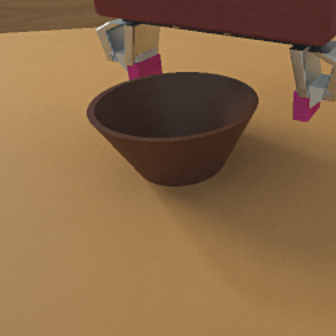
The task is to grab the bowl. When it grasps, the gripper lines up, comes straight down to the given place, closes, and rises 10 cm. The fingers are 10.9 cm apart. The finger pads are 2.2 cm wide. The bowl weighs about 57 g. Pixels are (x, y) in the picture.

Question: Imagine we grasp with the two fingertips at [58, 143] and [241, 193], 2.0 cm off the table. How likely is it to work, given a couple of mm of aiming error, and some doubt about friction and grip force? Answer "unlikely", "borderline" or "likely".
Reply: borderline
